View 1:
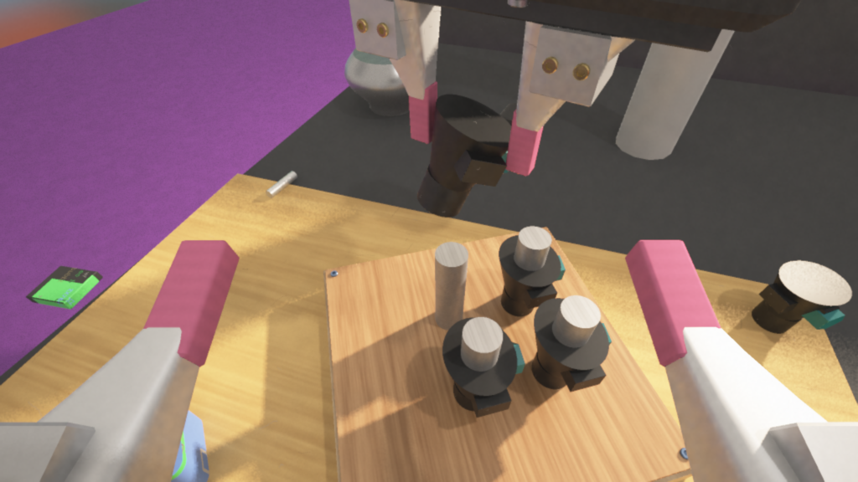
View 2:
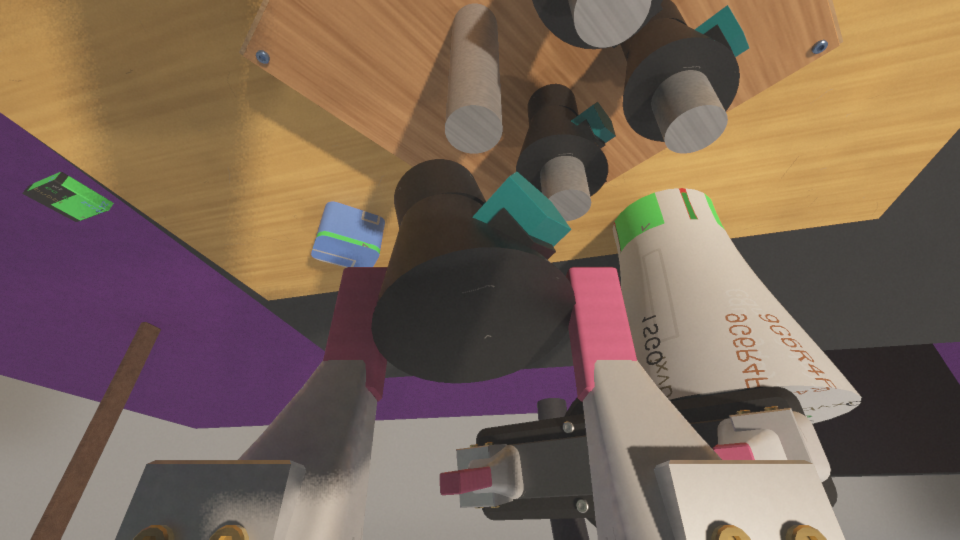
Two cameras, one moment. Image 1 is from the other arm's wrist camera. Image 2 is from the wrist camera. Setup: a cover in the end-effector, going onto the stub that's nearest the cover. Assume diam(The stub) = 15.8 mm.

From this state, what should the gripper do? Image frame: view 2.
Swing the cover's back end 14 degrees left and 15 degrees away from the camera, pivoting on its leading end. Move the cover 8 mm right and 1 mm away from the camera. Then guide it straight on.
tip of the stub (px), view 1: (451, 254)
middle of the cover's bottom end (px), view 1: (438, 202)
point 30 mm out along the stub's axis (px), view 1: (453, 205)
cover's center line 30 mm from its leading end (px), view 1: (466, 142)
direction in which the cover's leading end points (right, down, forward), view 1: [-0.34, 0.69, 0.64]
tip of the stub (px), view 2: (473, 130)
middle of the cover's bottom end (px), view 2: (436, 197)
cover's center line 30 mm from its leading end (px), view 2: (467, 285)
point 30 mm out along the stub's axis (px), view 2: (472, 213)
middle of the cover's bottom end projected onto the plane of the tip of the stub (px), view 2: (442, 124)
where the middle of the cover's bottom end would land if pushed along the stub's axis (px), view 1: (438, 244)

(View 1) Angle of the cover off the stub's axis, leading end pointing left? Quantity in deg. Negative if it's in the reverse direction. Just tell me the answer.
20

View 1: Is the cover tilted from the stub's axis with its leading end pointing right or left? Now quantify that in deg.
left, 20 degrees

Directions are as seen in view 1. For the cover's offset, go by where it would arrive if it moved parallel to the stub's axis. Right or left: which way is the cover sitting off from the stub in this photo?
left

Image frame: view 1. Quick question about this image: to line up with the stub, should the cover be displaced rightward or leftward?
It should be displaced rightward.
